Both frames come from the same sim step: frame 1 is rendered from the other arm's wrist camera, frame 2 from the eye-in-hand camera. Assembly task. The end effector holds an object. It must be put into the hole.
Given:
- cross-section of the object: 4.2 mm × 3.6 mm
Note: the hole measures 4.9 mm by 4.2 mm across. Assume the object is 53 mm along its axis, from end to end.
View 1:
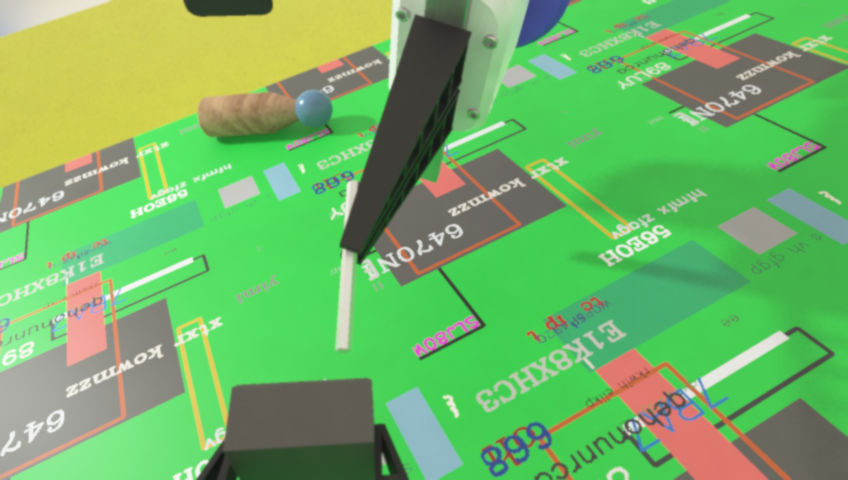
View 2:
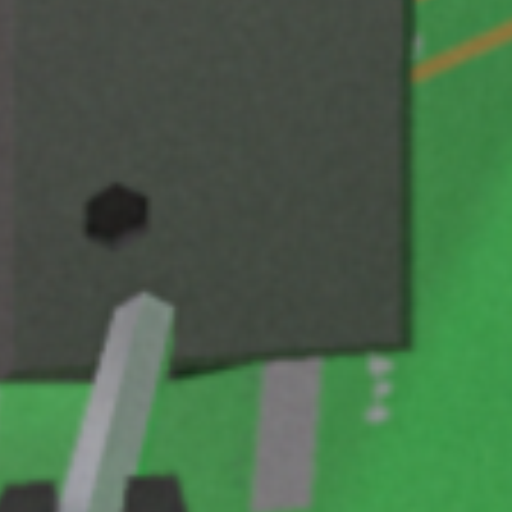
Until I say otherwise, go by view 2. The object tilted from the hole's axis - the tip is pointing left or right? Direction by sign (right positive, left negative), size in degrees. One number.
10.8
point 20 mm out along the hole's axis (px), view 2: [141, 302]
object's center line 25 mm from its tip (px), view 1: [348, 265]
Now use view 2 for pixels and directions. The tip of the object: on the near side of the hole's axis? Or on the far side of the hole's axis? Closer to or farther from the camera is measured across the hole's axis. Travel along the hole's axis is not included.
far side
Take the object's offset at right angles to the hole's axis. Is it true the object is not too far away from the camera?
No
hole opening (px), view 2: [116, 217]
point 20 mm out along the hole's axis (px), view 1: [328, 322]
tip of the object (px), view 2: [145, 322]
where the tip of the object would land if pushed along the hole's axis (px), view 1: [343, 393]
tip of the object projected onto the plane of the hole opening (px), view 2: [130, 272]
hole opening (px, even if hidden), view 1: [327, 392]
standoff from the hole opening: 11.6 mm
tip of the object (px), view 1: [343, 351]
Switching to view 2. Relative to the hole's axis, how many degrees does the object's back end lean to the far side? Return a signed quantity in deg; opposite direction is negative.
0.8
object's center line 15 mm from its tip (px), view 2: [121, 417]
